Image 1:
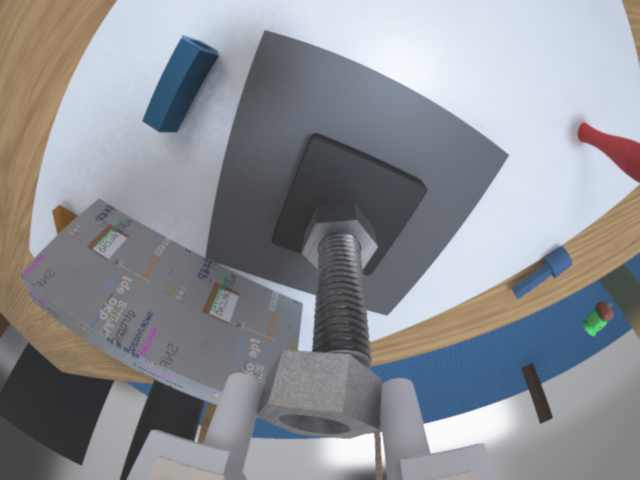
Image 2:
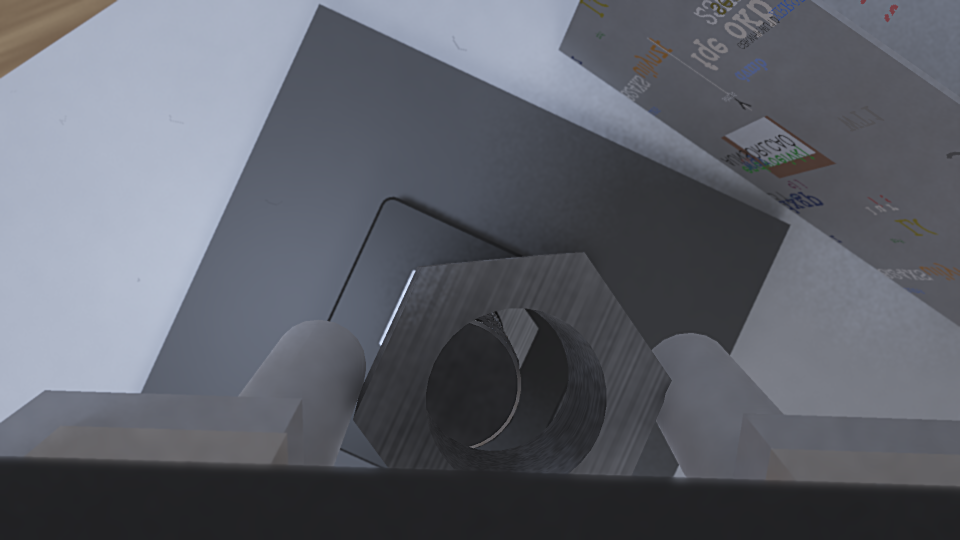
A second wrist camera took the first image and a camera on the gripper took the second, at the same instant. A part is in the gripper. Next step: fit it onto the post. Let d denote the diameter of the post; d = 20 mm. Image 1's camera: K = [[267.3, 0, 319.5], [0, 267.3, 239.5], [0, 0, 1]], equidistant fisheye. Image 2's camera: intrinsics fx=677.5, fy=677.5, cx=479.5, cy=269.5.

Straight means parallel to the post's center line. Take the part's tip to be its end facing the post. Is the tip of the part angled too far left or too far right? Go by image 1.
Too far right

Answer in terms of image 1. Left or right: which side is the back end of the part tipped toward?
Left

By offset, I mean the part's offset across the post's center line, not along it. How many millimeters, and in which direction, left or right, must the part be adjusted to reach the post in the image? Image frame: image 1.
5.7 mm, right

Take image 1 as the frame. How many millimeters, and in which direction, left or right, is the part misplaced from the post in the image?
5.7 mm, left

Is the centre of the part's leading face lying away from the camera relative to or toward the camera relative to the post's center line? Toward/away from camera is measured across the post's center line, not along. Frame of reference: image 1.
Away
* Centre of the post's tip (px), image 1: (341, 368)
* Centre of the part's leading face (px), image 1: (323, 376)
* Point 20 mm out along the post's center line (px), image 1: (341, 427)
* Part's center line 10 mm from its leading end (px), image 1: (318, 404)
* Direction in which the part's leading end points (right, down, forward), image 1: [0.15, -0.58, 0.80]
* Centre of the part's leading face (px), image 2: (495, 375)
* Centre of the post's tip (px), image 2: (453, 385)
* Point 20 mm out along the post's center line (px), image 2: (450, 418)
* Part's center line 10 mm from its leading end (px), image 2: (507, 388)
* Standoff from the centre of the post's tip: 2.2 mm
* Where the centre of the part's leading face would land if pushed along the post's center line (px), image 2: (494, 372)
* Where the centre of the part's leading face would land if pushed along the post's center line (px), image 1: (323, 370)
